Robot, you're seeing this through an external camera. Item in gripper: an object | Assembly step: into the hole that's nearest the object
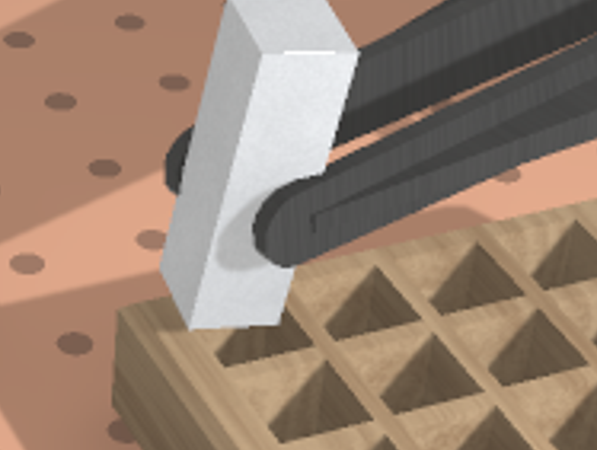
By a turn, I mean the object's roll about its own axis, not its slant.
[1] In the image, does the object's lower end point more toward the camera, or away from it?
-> Away
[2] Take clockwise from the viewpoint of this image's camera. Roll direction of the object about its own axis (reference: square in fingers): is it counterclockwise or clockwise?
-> Clockwise
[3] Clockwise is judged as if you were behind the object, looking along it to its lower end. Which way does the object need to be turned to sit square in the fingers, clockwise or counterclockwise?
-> Counterclockwise
